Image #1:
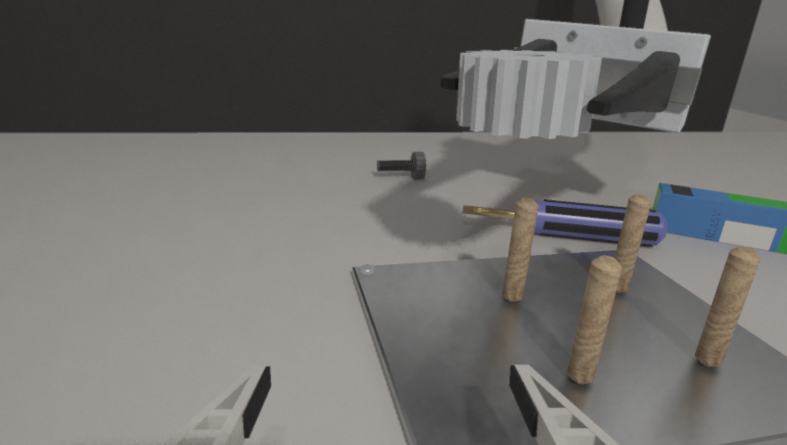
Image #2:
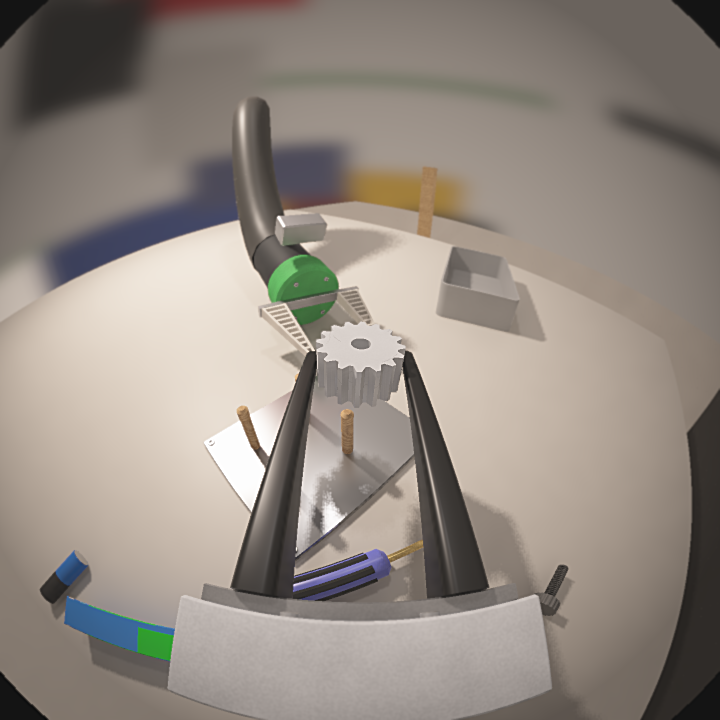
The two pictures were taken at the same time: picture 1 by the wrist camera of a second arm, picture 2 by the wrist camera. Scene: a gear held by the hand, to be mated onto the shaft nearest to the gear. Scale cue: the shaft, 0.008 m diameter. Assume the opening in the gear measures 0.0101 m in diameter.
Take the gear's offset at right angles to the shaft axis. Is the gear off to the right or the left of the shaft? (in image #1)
It's off to the left.
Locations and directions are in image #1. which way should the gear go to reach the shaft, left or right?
right
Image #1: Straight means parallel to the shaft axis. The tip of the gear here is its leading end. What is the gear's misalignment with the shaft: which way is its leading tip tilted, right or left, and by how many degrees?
Right, 2 degrees
